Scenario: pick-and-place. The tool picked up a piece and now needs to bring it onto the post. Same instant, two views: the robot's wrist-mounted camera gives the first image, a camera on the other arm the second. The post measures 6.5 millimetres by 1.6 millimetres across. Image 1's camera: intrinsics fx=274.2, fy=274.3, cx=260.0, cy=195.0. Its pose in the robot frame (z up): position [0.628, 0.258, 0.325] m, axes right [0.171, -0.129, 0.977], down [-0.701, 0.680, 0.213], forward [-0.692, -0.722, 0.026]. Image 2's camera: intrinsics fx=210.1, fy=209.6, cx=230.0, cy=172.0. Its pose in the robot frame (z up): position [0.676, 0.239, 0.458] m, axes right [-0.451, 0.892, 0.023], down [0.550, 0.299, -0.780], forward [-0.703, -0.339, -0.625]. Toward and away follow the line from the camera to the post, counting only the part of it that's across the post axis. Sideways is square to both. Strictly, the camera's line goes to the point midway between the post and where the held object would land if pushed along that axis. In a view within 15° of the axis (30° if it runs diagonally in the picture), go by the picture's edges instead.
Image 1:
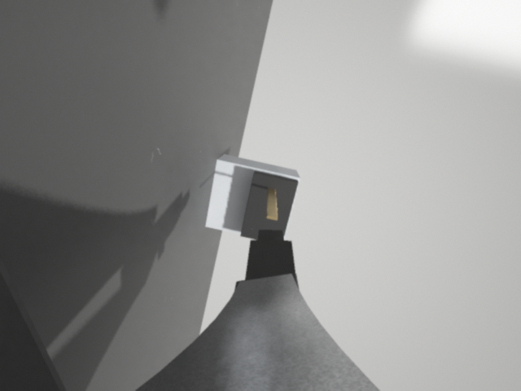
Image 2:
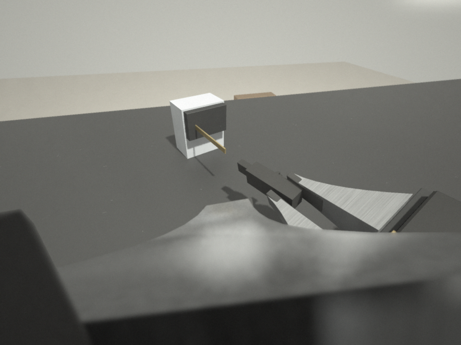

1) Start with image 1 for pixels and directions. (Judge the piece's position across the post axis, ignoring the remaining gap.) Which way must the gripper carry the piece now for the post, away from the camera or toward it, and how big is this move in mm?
Away from the camera, 1.0 mm.

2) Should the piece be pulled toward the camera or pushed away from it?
pushed

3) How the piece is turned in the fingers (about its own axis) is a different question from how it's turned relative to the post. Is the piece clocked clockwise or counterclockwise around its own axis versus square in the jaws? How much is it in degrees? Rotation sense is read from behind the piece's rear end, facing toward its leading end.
11° clockwise

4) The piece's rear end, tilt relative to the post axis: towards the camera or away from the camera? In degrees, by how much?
7° away

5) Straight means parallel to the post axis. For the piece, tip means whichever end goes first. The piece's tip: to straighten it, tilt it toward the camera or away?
Away, by 7°.

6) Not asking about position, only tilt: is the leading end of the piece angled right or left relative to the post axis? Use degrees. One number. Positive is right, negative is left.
0

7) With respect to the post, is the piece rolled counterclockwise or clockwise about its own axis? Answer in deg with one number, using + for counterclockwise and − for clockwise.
+12

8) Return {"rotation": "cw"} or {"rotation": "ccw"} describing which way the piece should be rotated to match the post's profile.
{"rotation": "cw"}
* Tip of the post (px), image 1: [272, 218]
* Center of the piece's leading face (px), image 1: [271, 235]
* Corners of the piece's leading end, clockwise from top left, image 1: [258, 229], [283, 229], [283, 242], [258, 241]
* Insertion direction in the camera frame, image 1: [0.03, -0.27, 0.96]
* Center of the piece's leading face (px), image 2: [240, 164]
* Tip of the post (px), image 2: [225, 151]
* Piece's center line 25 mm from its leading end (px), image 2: [259, 177]
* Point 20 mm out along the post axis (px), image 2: [236, 160]
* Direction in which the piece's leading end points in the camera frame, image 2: [-0.67, -0.46, 0.58]
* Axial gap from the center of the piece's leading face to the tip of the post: 26.7 mm
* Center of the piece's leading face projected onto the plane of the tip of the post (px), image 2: [224, 152]
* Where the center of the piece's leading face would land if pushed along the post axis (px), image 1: [270, 216]

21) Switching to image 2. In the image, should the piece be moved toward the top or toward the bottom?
Top

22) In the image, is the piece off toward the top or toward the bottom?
Bottom
